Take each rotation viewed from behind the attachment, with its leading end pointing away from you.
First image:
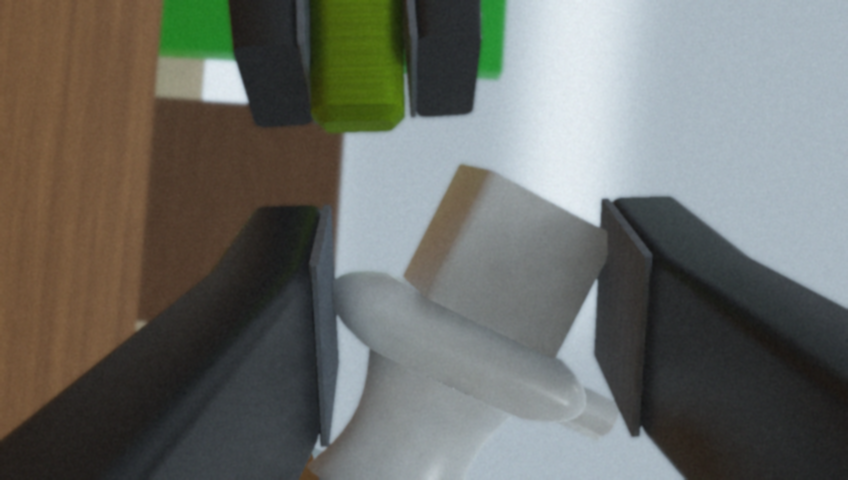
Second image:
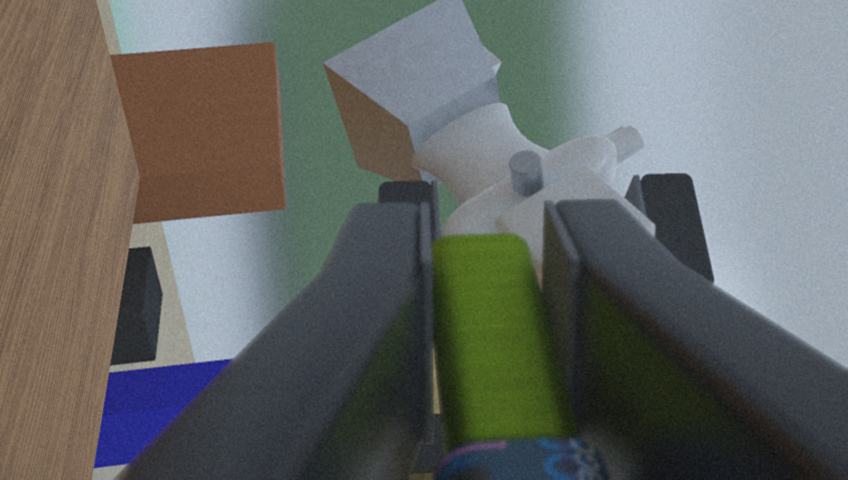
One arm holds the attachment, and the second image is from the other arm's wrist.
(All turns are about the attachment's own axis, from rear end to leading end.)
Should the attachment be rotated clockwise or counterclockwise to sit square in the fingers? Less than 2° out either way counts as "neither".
Counterclockwise

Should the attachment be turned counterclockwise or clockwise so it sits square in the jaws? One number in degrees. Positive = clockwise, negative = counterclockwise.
-12
